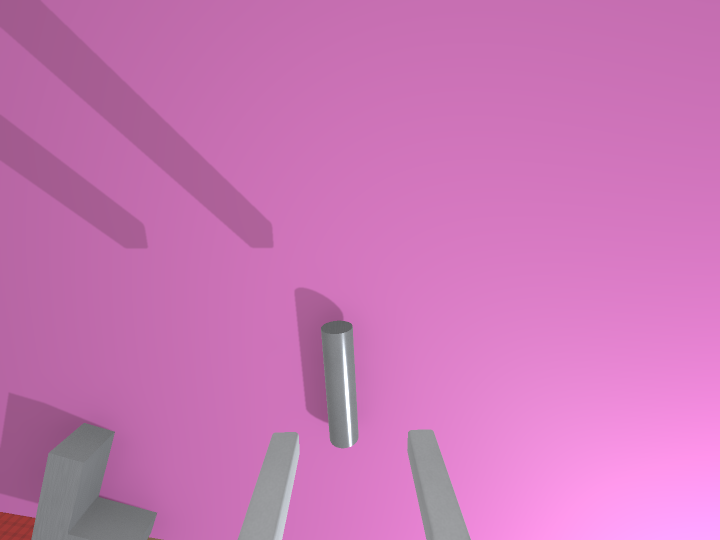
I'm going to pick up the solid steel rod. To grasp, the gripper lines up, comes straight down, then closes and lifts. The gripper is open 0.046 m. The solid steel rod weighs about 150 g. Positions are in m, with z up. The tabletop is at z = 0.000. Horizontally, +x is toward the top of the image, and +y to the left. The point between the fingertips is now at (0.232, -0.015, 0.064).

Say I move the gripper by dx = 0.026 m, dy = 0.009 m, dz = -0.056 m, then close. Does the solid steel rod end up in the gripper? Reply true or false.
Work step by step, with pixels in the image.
Open fingertips: (298, 330) and (377, 330)
Their height above the table: 0.008 m
Way in: clear.
The fingers overlap it by 0.010 m from their tips.
Width at the pads: 0.018 m
Once gripped, the pads press on it head-on.
Weight: about 150 g
Center of mass: (340, 384), 0.035 m horizontally from the middle of where it's gripped
The pads can hold that.
Answer: true

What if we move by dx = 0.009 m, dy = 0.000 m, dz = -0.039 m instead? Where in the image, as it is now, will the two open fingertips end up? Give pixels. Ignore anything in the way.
(310, 373) and (395, 372)

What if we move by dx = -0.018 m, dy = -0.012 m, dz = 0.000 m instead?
(329, 476) and (433, 473)
